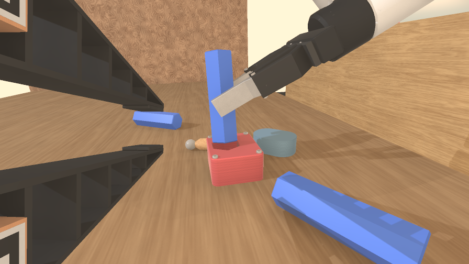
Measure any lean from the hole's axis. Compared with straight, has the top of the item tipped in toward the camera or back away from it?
It has tipped 11 degrees back away from the camera.
